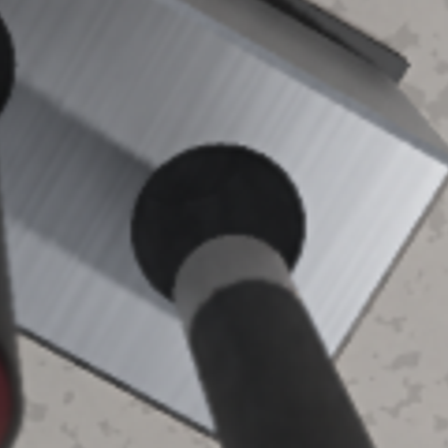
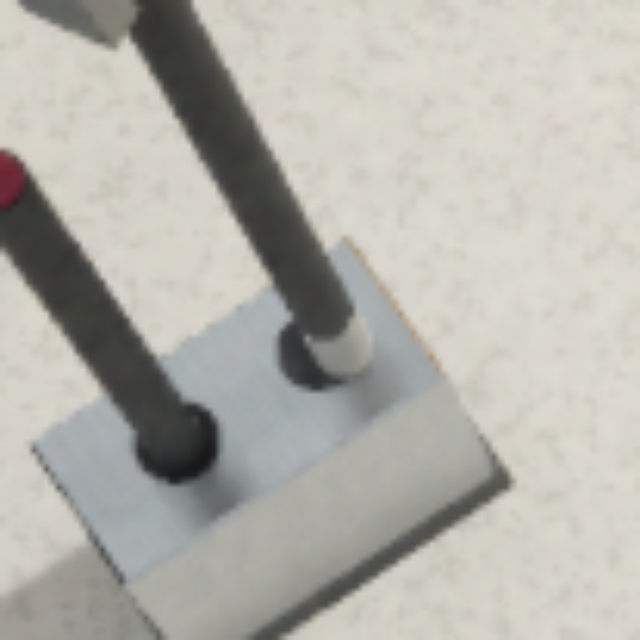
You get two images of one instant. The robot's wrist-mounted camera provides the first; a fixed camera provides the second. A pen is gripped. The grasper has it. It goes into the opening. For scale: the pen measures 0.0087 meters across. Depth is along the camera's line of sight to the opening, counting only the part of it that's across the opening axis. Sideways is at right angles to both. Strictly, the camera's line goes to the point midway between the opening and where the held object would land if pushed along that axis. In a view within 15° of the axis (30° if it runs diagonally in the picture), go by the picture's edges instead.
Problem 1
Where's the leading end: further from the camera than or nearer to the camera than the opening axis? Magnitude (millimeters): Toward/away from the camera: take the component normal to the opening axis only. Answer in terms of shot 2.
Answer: nearer, 2.9 mm
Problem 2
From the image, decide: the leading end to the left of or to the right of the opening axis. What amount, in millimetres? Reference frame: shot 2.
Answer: right, 3.2 mm
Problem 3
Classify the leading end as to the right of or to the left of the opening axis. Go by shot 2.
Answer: right
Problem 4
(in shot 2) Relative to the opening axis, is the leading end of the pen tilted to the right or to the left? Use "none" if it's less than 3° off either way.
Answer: none
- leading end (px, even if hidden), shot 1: (231, 289)
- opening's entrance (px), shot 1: (218, 229)
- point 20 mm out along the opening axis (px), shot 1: (247, 298)
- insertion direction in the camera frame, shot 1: [-0.01, -0.29, 0.96]
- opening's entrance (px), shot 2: (319, 349)
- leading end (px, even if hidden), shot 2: (345, 351)
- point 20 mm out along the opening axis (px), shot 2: (286, 291)
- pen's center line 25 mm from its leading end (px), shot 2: (304, 277)
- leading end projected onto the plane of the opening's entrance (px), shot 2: (347, 354)
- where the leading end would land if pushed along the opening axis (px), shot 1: (229, 284)
